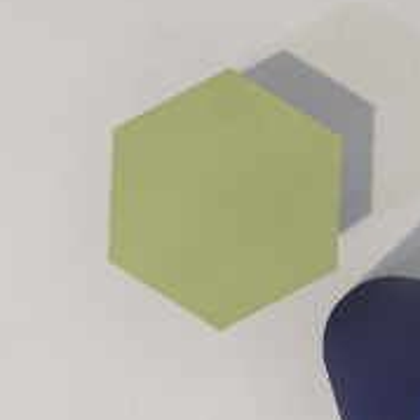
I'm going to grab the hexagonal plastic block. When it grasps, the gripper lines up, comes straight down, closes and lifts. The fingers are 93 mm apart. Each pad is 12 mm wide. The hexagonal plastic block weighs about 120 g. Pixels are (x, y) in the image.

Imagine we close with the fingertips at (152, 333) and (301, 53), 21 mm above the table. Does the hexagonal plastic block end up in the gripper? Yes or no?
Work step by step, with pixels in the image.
Way in: clear.
The fingers overlap it by 23 mm from their tips.
Width at the pads: 59 mm
Once gripped, the pads press on it head-on.
Weight: about 120 g
Center of mass: (224, 198), 1 mm horizontally from the middle of where it's gripped
The pads can hold that.
Answer: Yes
